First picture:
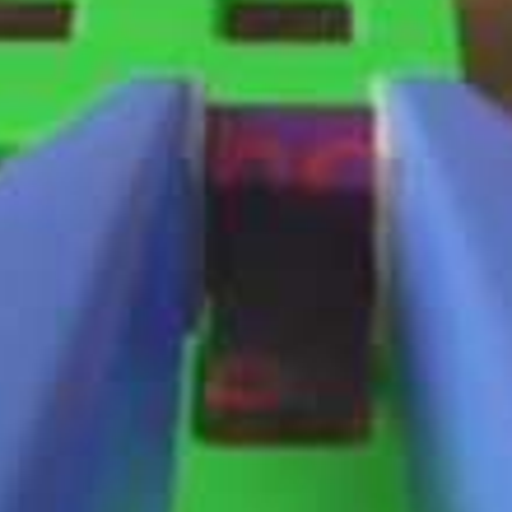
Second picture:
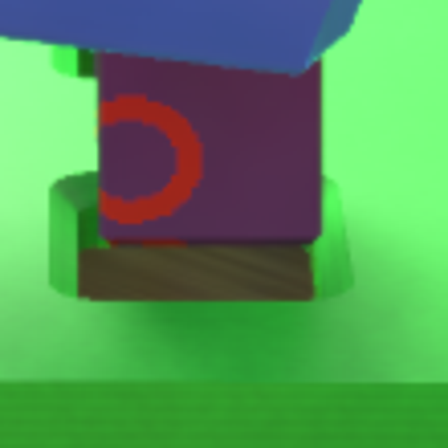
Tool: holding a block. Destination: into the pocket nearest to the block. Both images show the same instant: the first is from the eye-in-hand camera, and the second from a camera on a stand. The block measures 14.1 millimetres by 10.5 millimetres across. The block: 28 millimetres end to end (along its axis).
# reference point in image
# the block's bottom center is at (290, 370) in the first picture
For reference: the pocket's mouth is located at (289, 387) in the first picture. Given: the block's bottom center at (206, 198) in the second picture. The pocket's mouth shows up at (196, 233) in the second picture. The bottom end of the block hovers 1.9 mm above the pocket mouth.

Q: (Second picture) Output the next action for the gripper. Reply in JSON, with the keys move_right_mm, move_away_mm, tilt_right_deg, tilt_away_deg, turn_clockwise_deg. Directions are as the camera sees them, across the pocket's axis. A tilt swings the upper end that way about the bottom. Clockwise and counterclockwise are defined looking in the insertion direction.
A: {"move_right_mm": -0.5, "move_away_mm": 0.1, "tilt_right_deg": 0, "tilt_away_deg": 0, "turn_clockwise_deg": 0}
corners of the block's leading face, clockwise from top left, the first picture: (220, 332), (360, 332), (362, 409), (217, 409)
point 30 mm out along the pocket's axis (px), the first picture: (288, 144)
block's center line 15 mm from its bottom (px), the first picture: (290, 255)
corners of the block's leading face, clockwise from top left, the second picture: (108, 154), (296, 153), (309, 245), (111, 246)
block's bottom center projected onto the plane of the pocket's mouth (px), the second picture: (206, 234)
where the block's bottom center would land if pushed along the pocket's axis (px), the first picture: (290, 383)
